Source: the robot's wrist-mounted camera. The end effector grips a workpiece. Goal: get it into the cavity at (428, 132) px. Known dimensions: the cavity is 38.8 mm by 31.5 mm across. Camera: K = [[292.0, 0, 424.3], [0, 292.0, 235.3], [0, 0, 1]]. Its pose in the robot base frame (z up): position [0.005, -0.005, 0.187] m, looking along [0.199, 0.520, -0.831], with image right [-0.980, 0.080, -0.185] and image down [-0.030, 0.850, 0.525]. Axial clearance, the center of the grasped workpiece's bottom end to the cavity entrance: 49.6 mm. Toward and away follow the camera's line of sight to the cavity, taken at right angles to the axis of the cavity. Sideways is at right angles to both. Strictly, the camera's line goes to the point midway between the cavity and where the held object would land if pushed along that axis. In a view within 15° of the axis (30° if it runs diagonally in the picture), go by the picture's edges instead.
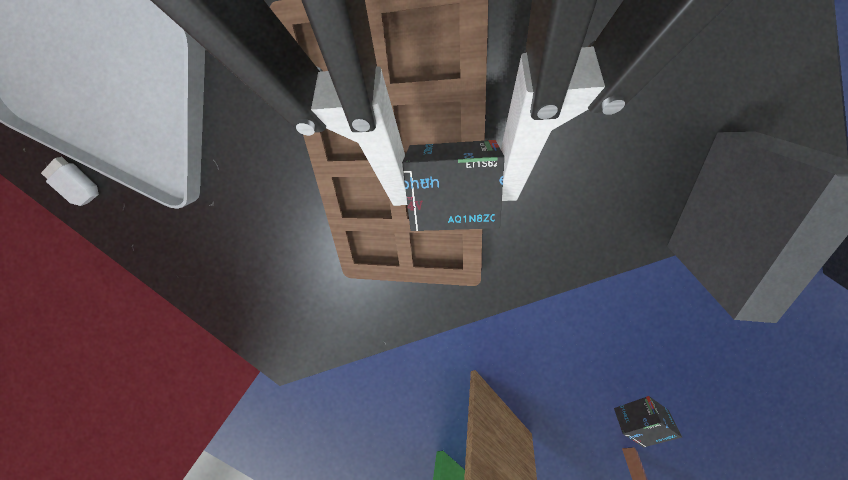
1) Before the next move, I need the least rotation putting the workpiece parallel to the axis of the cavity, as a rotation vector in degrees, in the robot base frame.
[0, 7, 0]
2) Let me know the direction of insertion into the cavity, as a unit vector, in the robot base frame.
[0.00, 0.00, -1.00]
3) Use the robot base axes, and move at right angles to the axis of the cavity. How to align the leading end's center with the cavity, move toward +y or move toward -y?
-y
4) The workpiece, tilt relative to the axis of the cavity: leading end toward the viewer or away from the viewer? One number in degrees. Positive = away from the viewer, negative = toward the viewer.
3
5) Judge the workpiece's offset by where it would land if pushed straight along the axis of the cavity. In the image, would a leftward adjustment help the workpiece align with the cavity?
Yes
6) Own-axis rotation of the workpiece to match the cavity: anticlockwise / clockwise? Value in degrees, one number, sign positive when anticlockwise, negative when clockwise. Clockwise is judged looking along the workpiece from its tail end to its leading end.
0
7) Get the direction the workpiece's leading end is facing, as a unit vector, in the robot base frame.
[0.11, 0.00, -0.99]
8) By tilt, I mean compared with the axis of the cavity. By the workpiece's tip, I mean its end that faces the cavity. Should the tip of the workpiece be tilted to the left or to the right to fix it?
The tip should be tilted to the right.
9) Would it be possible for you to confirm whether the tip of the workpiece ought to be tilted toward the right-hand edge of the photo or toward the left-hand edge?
It ought to be tilted toward the right-hand edge.
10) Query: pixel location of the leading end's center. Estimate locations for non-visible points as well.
[452, 175]
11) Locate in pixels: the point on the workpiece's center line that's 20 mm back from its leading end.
[453, 193]
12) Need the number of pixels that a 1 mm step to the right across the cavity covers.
1.7
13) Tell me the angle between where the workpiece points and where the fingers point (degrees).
53 degrees
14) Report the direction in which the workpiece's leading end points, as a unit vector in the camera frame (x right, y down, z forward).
[0.07, -0.52, 0.85]
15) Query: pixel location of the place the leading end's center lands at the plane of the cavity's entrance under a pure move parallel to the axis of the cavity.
[461, 145]
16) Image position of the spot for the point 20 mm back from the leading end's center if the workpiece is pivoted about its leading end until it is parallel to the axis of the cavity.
[447, 193]
